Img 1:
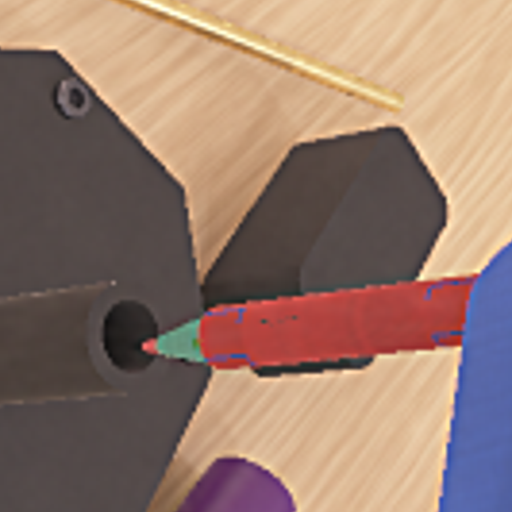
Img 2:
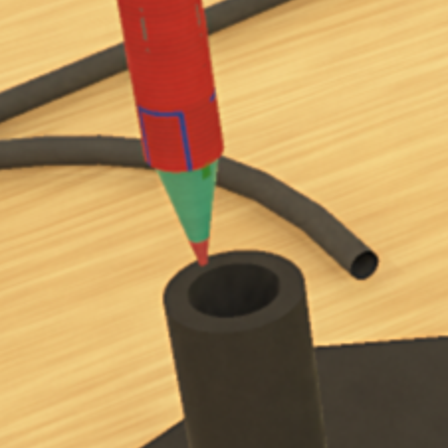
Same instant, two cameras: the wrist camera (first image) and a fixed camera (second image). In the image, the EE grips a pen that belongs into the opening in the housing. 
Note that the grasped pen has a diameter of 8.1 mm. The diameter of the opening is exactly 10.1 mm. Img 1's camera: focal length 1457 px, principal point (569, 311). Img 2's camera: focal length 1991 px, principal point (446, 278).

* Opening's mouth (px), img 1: (131, 336)
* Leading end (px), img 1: (144, 347)
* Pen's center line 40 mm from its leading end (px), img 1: (383, 320)
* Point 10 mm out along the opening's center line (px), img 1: (184, 330)
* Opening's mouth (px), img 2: (234, 289)
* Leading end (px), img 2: (202, 263)
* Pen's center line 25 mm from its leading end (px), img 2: (168, 54)
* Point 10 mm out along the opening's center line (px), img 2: (221, 212)
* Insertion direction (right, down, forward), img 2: [0.06, 0.82, 0.57]
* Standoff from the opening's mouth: 4.8 mm
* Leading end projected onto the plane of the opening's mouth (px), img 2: (209, 300)
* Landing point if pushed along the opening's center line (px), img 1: (118, 350)
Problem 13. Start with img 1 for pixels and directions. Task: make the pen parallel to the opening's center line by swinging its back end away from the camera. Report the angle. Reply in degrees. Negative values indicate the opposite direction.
0.0
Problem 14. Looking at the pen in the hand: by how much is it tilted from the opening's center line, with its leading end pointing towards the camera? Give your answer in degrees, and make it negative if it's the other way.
0.0
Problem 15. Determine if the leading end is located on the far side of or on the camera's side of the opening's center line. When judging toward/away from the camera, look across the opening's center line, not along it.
Camera's side
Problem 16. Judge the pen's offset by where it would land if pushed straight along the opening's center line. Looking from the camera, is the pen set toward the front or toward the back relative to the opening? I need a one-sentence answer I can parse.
It is set toward the front.
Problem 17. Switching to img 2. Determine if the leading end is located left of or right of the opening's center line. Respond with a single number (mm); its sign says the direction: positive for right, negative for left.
-2.8
